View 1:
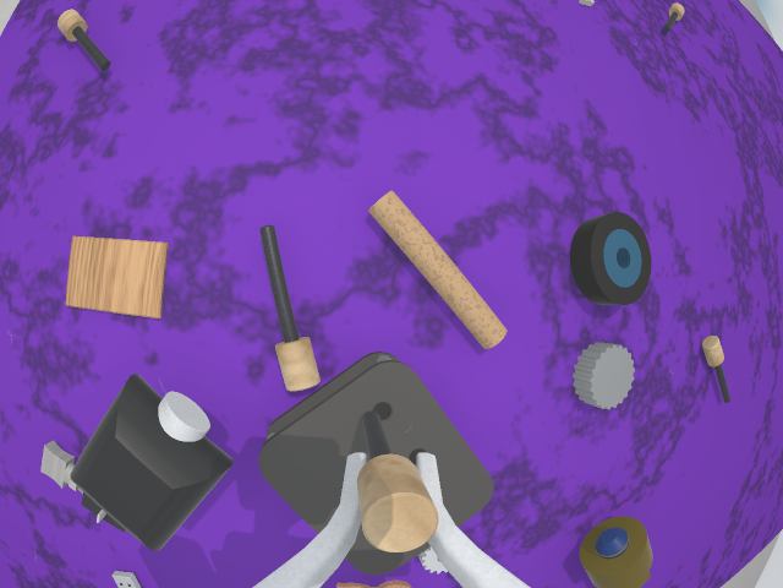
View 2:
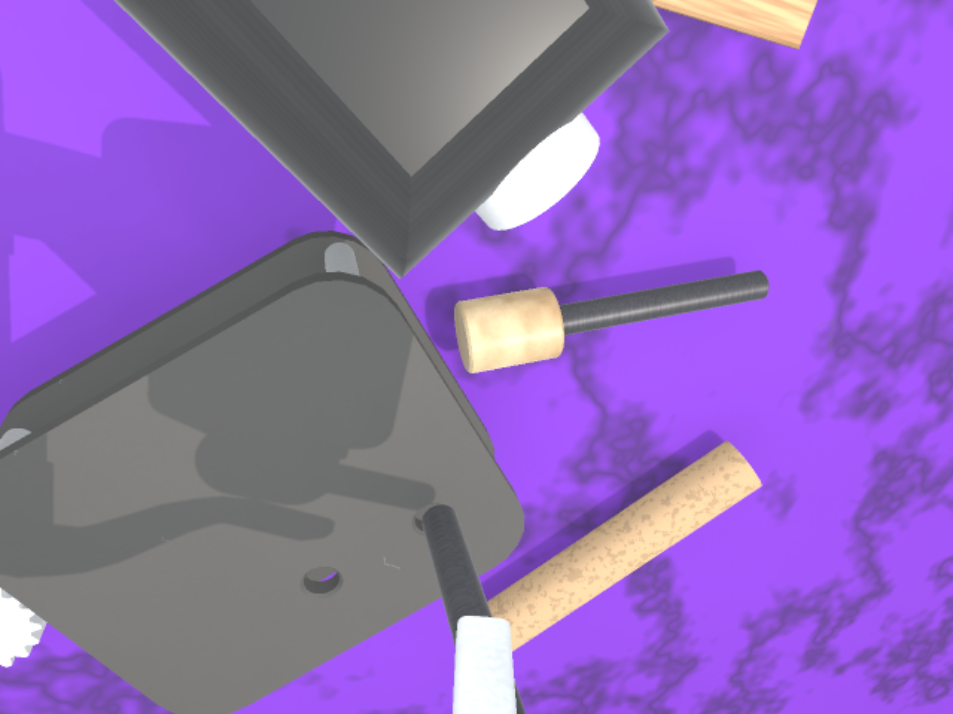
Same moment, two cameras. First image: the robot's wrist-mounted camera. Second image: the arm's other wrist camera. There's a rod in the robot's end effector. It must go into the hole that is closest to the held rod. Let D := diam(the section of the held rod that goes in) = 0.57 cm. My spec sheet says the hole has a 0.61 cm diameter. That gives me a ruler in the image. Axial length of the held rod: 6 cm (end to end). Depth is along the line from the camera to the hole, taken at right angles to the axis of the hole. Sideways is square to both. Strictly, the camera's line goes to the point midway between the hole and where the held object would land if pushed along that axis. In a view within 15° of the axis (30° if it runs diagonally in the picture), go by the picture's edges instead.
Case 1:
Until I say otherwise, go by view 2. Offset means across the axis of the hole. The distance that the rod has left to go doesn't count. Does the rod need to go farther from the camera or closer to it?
Farther from the camera, by 4.6 mm.
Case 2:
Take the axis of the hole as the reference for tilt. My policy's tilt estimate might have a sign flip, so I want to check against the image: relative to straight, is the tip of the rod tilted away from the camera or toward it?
The tip is tilted away from the camera.
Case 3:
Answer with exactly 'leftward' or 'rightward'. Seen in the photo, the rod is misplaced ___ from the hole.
rightward
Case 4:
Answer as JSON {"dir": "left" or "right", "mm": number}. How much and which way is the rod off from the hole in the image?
{"dir": "right", "mm": 1.1}
